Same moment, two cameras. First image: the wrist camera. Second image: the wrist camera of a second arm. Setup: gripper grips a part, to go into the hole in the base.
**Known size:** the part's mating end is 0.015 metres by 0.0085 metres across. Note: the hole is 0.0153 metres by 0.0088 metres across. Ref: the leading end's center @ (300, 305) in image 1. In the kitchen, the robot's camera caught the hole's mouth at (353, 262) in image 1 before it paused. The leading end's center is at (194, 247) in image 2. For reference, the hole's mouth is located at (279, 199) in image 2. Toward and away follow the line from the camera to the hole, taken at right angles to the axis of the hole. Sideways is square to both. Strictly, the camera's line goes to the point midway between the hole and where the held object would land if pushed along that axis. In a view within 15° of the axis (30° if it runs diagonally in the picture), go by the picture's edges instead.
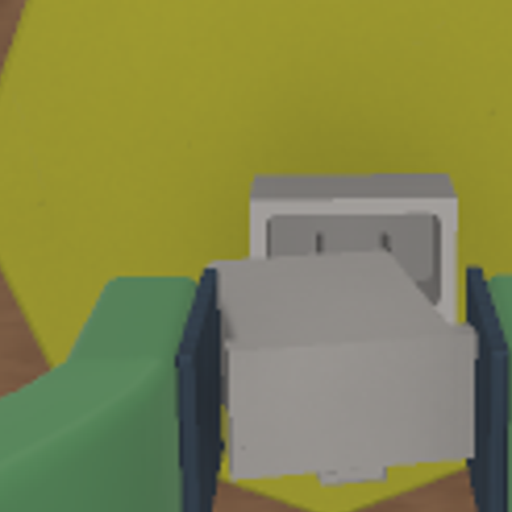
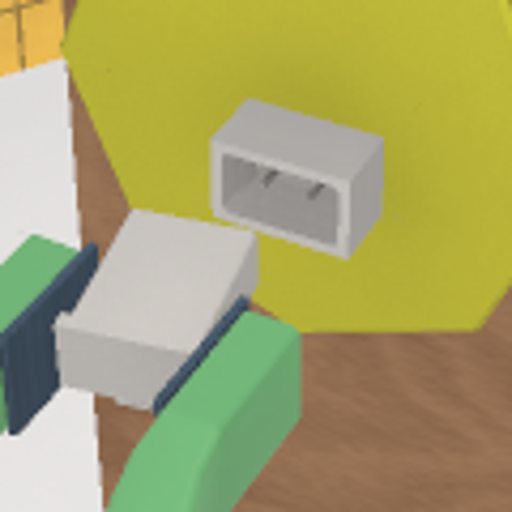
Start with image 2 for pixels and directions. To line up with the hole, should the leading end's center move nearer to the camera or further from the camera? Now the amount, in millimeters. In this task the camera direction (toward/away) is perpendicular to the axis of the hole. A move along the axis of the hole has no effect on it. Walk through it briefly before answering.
Image 2: leading end at (194, 247), hole at (279, 199)
Image 1: leading end at (300, 305), hole at (353, 262)
Let g be the gap along the axis, d the offset away from image 2's camera, and s the offset to the right in image 2
s ≈ -3.9 mm
In image 2 it looks 10.2 mm out along the axis: 0.71 g + 0.7 d + 0.01 s = 10.2
In image 1 it looks -4.5 mm across the axis (right is positive): -0.56 d + 0.83 s = -4.5
Solving: g = 12.2 mm, d = 2.3 mm
Final answer: Nearer, 2.3 mm

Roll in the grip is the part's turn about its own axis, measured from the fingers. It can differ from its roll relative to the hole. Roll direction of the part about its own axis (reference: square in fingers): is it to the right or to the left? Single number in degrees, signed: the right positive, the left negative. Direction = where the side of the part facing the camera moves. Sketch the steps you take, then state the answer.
Across its leading end, its midline runs from (132, 235) to (258, 259)
Square in the fingers, that would run from (132, 235) to (258, 259)
So it's rolled about 0°
Final answer: 0

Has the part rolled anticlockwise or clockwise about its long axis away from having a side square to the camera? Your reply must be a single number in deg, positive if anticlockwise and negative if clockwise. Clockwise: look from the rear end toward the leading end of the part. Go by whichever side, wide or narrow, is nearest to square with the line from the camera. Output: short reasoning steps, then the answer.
Across its leading end, its midline runs from (132, 235) to (258, 259)
Square to the camera, that would run from (135, 216) to (253, 277)
So it's rolled about 22° anticlockwise
Final answer: 22

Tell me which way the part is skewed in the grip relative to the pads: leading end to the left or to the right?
Left

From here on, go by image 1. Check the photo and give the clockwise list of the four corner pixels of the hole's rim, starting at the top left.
(265, 215), (441, 213), (440, 308), (267, 310)

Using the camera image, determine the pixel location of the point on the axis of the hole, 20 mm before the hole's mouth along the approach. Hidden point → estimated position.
(359, 337)

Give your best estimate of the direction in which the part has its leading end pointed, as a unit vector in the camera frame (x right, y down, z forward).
[-0.19, -0.26, 0.95]

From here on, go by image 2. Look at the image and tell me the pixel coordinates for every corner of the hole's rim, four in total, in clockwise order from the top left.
(220, 152), (338, 188), (337, 247), (222, 210)

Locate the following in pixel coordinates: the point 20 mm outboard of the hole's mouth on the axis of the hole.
(195, 299)

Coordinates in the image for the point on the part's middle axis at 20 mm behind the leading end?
(134, 363)

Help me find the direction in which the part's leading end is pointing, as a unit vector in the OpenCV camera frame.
[0.30, -0.46, 0.83]

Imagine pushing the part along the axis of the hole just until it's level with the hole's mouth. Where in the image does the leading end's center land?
(245, 188)

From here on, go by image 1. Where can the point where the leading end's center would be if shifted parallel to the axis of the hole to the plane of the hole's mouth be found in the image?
(302, 262)
